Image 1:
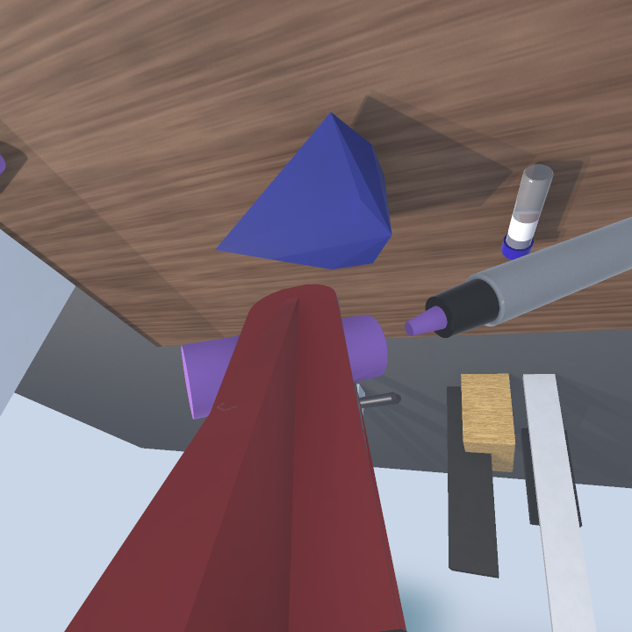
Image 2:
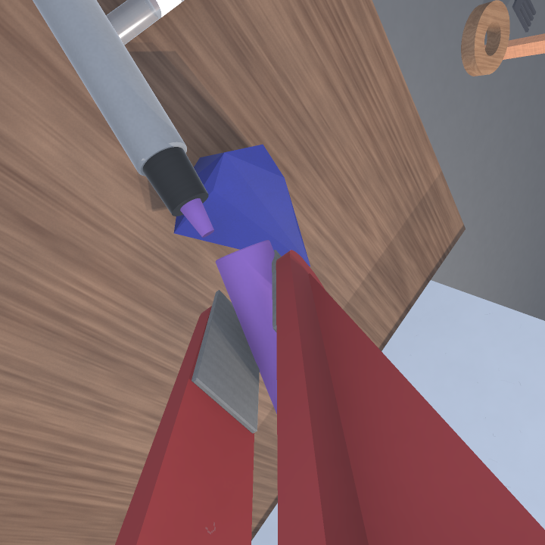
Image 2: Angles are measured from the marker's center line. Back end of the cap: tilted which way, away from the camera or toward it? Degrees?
Away from the camera, 3.8°

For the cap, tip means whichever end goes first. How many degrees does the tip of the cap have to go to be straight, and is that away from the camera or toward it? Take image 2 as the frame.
3.8°, away from the camera

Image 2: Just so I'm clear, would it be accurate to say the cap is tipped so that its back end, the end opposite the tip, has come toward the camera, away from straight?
No

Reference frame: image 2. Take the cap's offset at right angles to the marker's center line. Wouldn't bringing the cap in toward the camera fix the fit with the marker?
Yes

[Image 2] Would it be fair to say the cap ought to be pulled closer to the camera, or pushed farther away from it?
pulled

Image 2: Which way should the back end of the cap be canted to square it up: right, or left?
It should be canted right.

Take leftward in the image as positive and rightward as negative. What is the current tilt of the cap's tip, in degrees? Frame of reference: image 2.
-9.8°

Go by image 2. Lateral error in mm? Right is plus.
5.6 mm

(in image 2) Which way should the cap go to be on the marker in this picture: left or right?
left
